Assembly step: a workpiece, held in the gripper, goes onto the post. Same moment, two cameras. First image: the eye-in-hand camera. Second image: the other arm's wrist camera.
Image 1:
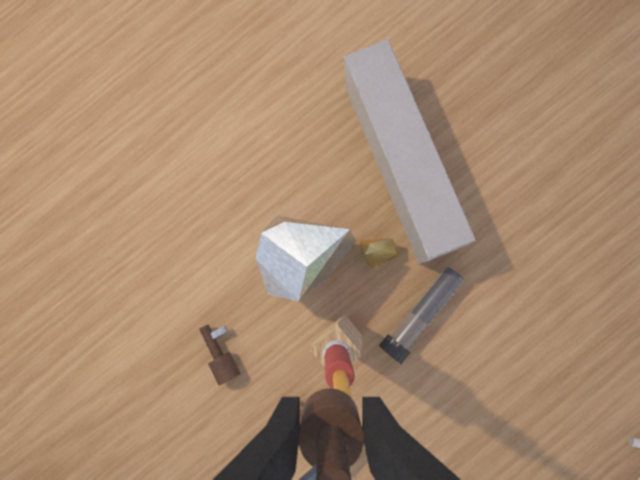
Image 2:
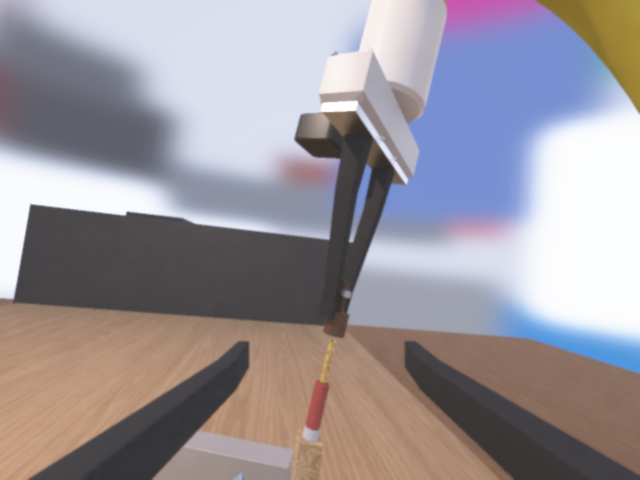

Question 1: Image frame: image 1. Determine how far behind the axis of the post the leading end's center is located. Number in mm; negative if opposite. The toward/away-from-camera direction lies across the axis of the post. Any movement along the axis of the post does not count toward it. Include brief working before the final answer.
Image 1: leading end at [329, 416], post at [344, 405]
Image 2: leading end at [333, 334], post at [332, 339]
Let g be the gap along the axis, d the offset away from image 1's camera, and s the offset to the right in image 1
s ≈ -4.4 mm
In image 1 it looks 2.3 mm out along the axis: 0.31 g + 0.95 d + 0.05 s = 2.3
In image 2 it looks 3.4 mm out along the axis: 0.98 g - 0.06 d + 0.19 s = 3.4
Solving: g = 4.4 mm, d = 1.2 mm
So: 1.2
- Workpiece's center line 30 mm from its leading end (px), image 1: [332, 465]
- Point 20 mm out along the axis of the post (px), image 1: [348, 432]
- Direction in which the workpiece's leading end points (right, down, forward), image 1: [0.00, 0.02, 1.00]
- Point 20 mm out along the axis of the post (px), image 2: [338, 312]
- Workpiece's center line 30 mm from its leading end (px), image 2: [343, 293]
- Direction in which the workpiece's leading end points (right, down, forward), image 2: [-0.23, 0.97, -0.09]
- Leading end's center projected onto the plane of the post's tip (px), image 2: [332, 340]
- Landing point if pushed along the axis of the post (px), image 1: [329, 411]
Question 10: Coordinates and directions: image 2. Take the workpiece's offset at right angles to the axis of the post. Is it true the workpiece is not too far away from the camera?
Yes
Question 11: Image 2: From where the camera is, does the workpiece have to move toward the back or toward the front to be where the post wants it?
back
